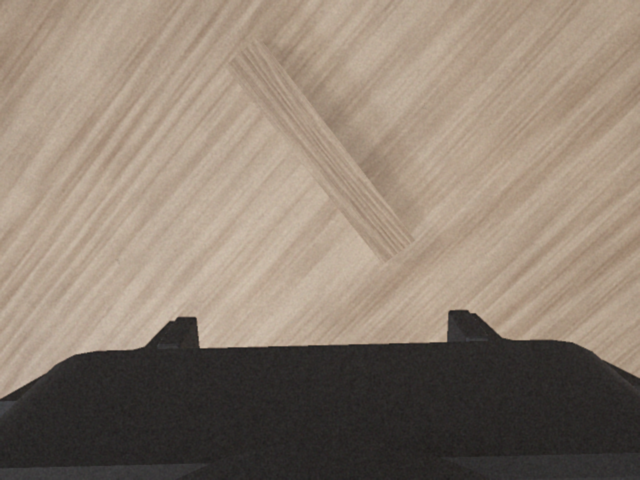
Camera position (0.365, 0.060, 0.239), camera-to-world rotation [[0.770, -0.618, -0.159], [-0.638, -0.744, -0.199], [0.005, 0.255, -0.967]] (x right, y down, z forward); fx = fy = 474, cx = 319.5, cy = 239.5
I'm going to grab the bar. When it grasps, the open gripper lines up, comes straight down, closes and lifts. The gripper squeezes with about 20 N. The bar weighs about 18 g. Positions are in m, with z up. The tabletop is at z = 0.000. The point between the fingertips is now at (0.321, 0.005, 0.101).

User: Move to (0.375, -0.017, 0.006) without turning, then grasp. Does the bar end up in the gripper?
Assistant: No
